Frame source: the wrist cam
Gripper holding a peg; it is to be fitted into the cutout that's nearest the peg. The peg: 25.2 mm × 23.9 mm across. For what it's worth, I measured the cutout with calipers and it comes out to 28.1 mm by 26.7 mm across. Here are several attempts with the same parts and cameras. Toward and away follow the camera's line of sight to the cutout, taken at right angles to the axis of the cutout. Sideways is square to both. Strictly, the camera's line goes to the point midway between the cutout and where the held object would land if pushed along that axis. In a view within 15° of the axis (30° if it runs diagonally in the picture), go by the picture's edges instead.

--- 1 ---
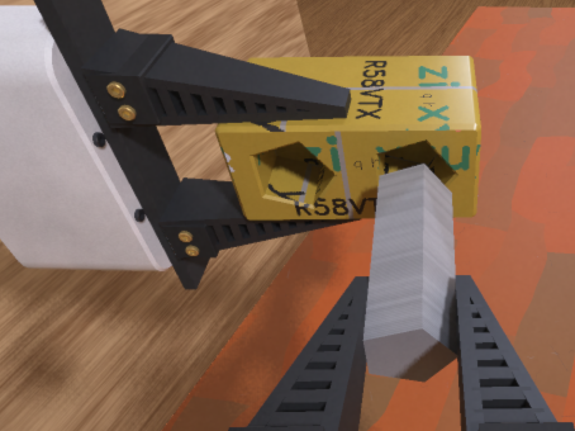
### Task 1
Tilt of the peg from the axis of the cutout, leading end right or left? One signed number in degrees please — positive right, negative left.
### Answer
0
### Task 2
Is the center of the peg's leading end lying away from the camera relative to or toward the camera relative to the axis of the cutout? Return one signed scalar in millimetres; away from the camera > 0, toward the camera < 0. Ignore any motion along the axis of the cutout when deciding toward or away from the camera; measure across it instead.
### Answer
0.0
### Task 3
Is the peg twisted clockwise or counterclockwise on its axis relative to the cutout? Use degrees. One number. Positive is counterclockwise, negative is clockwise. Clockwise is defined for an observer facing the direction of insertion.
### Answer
0
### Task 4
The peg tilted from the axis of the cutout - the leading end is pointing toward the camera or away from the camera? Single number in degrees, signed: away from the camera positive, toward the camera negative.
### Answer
0
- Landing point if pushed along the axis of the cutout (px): [413, 175]

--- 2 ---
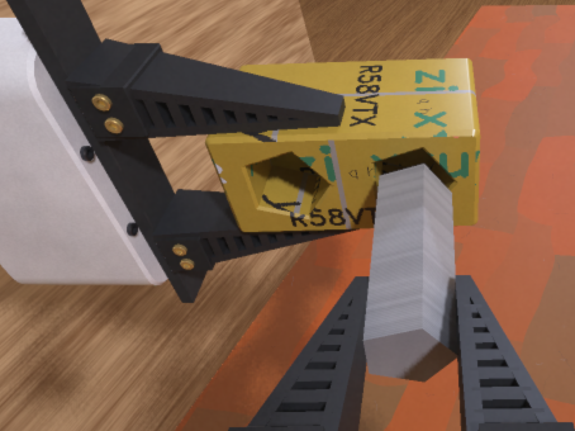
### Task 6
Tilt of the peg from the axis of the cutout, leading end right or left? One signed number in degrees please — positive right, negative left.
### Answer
0
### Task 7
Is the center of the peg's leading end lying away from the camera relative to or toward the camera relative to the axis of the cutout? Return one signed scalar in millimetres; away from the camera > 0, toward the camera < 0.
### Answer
2.2
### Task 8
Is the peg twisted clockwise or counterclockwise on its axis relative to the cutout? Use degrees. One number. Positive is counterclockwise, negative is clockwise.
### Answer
-1
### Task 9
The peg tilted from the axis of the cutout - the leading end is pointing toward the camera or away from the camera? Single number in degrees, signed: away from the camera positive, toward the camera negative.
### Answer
0
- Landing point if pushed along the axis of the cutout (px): [413, 189]

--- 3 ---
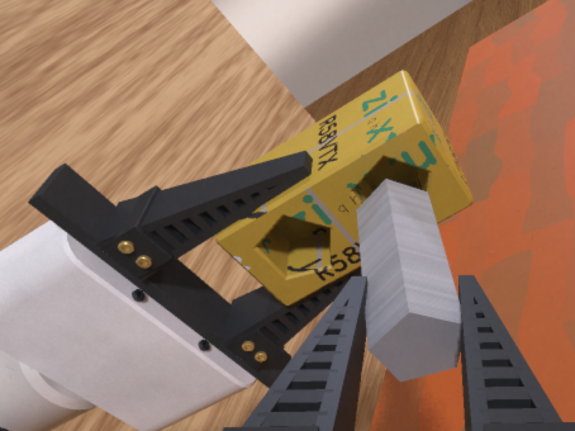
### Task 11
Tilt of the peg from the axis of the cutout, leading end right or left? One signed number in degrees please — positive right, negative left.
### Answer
0
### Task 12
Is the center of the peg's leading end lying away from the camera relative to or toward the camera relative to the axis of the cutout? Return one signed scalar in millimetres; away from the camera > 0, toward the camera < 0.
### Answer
0.6
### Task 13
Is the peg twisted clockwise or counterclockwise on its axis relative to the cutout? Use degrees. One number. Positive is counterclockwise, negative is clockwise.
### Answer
0
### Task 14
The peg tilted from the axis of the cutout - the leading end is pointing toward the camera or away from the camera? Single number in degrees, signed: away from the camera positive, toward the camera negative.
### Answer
0
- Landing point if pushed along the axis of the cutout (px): [392, 195]

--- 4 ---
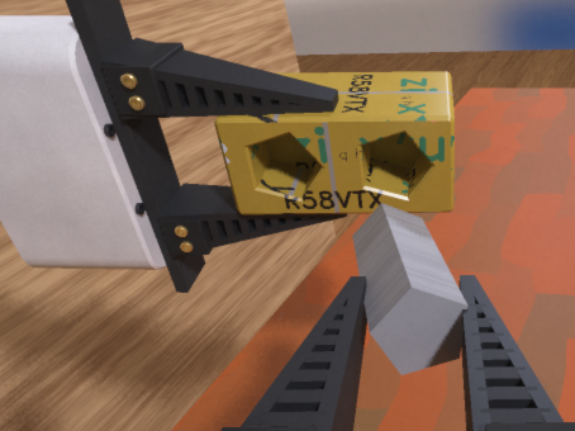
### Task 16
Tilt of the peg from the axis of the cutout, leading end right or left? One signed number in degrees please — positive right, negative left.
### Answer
-9
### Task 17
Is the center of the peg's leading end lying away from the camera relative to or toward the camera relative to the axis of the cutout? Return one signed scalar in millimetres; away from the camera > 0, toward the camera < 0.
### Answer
12.5
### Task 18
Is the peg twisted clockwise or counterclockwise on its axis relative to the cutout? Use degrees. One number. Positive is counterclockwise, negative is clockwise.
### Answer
27
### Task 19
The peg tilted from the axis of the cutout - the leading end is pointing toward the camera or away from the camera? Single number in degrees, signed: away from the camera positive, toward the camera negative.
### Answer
15
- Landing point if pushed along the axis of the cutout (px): [394, 195]

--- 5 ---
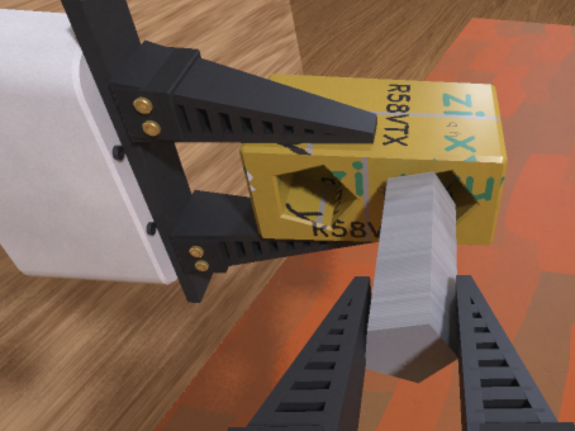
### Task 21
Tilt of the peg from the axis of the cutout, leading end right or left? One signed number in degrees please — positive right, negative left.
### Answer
1
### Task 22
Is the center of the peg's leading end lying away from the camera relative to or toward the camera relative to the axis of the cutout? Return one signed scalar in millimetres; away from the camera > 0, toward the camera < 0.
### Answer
-3.8
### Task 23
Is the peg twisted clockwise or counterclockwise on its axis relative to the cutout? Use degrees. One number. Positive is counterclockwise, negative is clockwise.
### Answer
-4
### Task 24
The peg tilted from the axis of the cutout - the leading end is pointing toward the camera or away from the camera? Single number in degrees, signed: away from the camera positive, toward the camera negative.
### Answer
4
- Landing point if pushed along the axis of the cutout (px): [417, 194]

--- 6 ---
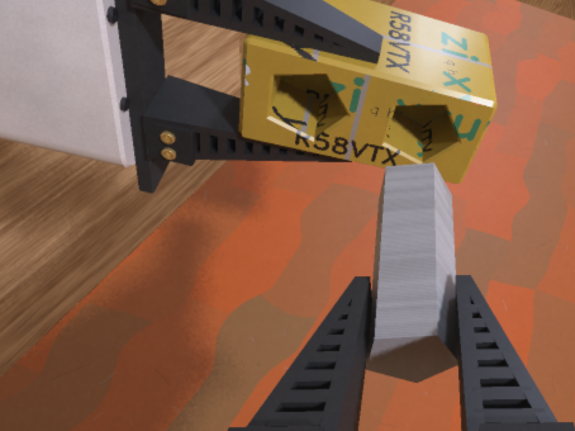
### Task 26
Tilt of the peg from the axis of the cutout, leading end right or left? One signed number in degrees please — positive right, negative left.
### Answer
0
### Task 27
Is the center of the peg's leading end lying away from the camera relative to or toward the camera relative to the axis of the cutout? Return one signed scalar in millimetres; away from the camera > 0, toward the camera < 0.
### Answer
-0.1
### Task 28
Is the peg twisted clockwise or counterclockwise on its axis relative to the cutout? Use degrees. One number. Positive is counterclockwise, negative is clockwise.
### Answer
4
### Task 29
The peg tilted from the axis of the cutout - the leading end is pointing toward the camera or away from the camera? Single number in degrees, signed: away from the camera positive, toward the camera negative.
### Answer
1
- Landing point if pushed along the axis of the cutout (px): [414, 133]

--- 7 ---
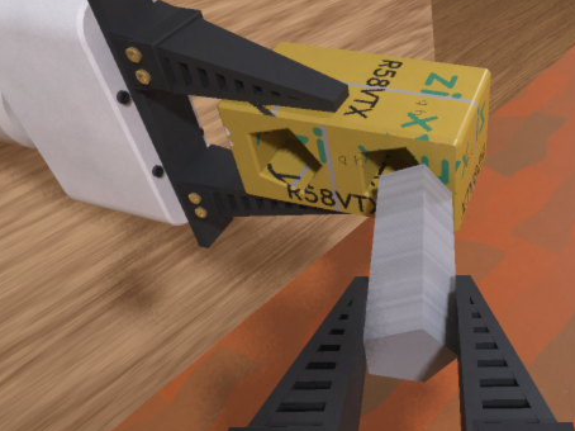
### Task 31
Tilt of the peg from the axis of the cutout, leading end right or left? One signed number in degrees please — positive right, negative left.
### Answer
-15
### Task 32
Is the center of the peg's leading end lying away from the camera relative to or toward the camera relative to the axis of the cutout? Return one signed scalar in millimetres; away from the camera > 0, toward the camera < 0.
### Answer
-3.3
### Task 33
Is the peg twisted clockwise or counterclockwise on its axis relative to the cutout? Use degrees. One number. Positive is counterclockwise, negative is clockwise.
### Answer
0
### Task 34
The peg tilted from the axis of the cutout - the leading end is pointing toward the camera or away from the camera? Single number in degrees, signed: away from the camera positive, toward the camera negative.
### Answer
6
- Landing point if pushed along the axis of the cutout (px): [417, 183]

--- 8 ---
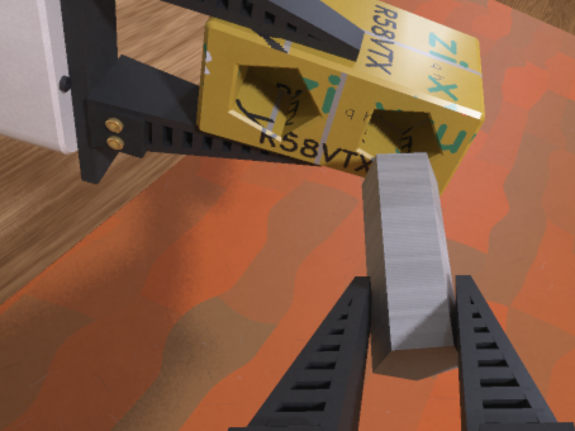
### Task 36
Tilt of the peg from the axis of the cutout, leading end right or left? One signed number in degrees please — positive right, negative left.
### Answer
-8
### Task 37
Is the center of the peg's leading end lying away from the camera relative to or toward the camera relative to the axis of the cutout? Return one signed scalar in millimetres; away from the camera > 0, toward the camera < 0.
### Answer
3.0
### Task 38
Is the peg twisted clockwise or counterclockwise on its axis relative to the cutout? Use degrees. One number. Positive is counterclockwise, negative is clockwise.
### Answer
-1
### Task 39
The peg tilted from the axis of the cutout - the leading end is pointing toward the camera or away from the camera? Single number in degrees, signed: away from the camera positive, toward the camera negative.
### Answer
-7
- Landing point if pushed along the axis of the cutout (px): [402, 149]
